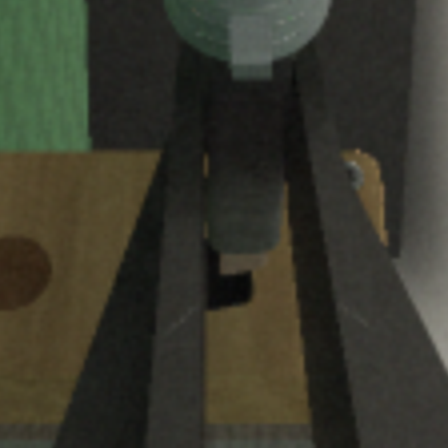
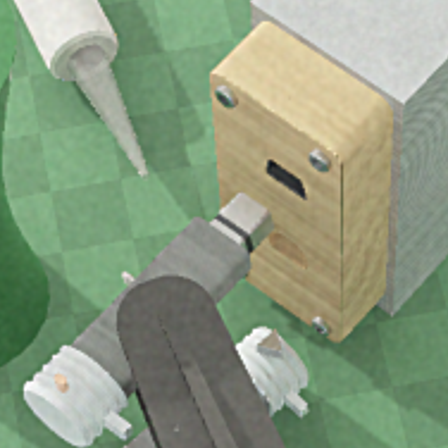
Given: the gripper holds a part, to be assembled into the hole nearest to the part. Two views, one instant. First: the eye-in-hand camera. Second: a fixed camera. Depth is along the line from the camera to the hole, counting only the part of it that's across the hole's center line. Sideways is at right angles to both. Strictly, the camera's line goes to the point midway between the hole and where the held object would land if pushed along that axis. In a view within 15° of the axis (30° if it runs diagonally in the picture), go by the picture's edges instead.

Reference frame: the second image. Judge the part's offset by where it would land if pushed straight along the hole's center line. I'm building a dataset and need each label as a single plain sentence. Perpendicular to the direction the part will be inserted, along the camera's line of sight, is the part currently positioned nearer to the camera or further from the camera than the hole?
It is positioned nearer to the camera.

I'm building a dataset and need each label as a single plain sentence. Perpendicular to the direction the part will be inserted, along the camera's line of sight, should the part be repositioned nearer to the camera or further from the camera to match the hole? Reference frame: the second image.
It should be repositioned further from the camera.

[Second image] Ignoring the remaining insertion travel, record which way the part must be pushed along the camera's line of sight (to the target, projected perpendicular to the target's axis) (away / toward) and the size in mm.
Away, 2.2 mm
